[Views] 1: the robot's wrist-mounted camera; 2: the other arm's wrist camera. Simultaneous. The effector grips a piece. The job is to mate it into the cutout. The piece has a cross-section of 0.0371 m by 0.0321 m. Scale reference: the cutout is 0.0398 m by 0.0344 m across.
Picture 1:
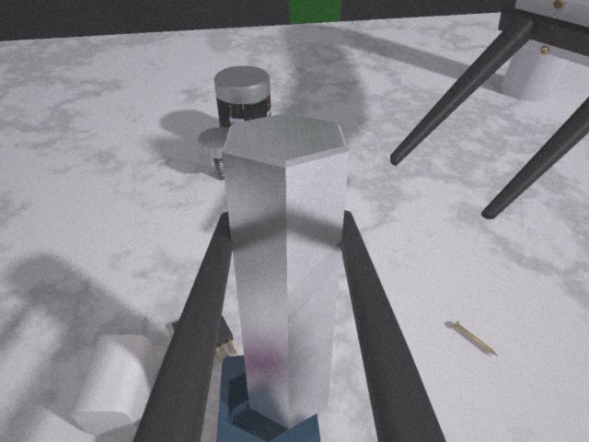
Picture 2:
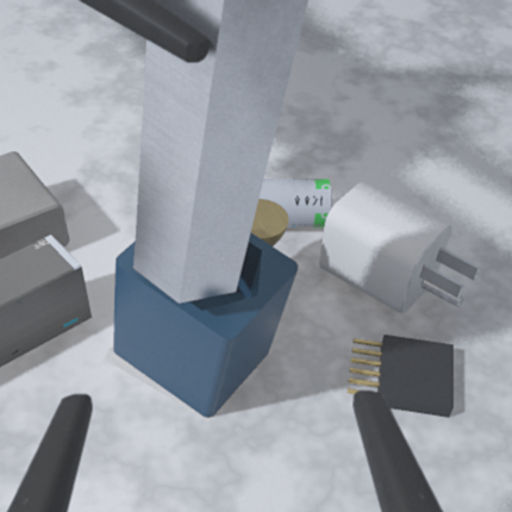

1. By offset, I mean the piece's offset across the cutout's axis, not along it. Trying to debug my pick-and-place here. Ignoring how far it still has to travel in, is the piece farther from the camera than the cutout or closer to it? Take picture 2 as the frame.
Closer
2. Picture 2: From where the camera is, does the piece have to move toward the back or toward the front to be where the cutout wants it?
back
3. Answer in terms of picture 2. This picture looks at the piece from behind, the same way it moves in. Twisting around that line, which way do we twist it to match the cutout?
Counterclockwise.
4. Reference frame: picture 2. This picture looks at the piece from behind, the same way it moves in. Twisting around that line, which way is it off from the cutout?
Clockwise.
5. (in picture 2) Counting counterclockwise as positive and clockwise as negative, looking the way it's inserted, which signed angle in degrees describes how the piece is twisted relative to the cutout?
-4°
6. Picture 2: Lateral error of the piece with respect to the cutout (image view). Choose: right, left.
Left
